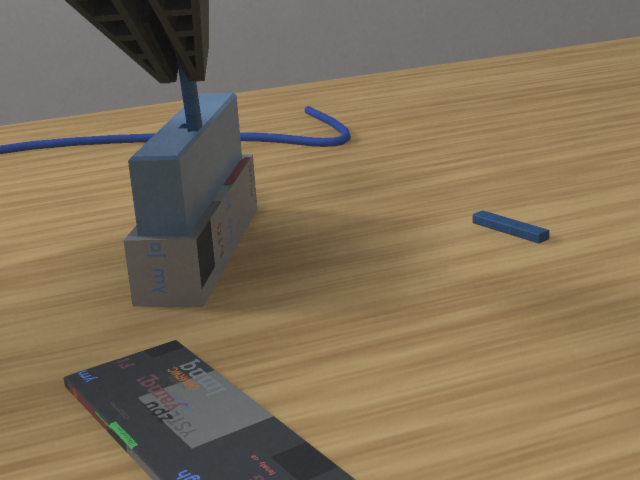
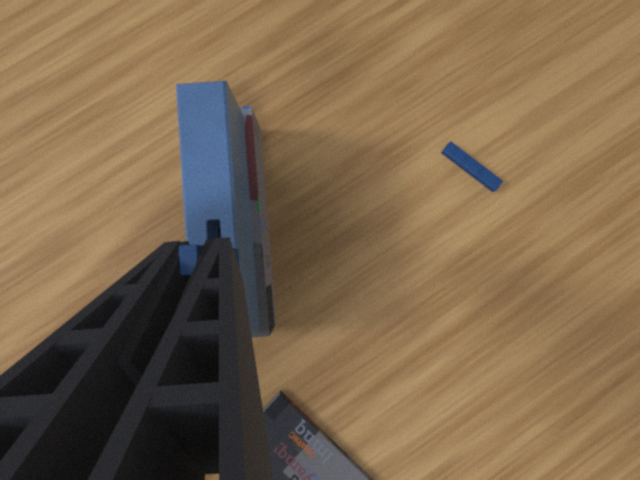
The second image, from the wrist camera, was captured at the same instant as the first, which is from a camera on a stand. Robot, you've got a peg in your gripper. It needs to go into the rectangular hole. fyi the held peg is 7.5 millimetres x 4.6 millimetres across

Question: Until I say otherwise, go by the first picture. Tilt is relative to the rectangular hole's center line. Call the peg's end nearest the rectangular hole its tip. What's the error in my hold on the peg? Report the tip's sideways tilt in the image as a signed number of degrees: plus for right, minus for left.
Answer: 2.2°
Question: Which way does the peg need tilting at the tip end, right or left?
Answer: Left
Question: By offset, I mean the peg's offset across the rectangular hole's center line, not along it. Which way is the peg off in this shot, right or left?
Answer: It's off to the right.
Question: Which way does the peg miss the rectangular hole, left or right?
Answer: right
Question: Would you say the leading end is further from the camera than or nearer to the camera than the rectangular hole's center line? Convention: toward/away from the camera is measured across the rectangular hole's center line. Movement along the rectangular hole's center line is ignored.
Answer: nearer
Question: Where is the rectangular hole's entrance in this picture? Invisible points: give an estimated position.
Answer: (186, 125)
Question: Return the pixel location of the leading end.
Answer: (195, 129)
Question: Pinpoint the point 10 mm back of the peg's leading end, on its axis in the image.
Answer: (191, 104)
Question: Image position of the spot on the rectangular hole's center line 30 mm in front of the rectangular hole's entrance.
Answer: (178, 53)
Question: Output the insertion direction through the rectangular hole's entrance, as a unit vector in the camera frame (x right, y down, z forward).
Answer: [0.06, 0.93, 0.37]
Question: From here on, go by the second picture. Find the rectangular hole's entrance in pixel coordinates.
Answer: (213, 230)
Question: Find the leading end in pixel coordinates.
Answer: (232, 258)
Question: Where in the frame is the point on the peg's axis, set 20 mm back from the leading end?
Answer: (213, 259)
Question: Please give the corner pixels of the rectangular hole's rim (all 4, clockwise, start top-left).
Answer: (206, 220), (219, 218), (221, 240), (207, 241)
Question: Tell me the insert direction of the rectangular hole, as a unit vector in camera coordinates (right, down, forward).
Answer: [-0.03, 0.06, 1.00]
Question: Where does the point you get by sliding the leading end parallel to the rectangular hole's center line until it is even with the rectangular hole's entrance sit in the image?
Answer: (233, 258)
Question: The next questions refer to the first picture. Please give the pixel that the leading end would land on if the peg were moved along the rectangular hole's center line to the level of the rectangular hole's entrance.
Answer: (195, 132)
